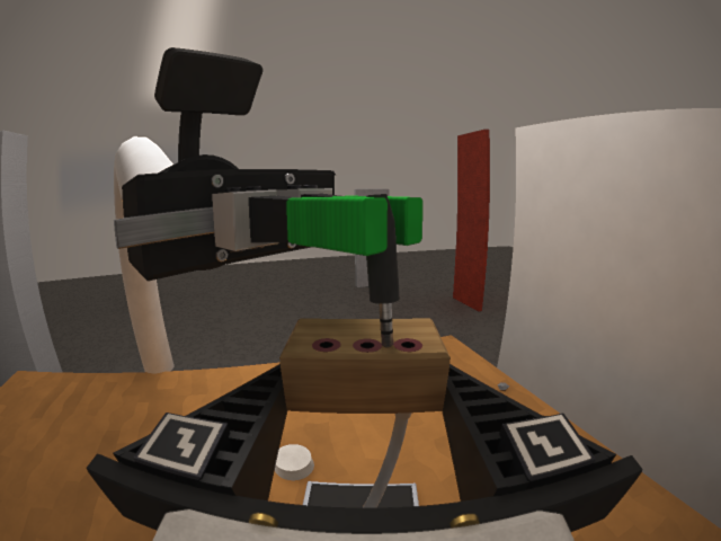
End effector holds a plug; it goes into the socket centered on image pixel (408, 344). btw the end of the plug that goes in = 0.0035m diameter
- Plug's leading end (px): (387, 345)
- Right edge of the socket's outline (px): (415, 345)
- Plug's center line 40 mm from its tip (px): (377, 203)
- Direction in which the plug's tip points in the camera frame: [0.09, 0.98, 0.19]
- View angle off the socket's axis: 62°
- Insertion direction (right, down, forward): [0.00, 0.97, 0.25]
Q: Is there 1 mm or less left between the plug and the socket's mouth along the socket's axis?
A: Yes
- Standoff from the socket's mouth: 0.3 mm
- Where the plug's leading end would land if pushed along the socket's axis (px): (387, 346)
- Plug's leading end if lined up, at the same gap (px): (408, 344)
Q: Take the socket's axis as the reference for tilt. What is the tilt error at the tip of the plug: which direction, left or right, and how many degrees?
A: Right, 5°
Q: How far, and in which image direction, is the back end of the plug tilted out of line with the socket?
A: 5° to the left
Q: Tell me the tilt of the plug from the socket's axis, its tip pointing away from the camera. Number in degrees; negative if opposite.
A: -3
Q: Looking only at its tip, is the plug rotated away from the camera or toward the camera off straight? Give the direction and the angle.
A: Toward the camera, 3°
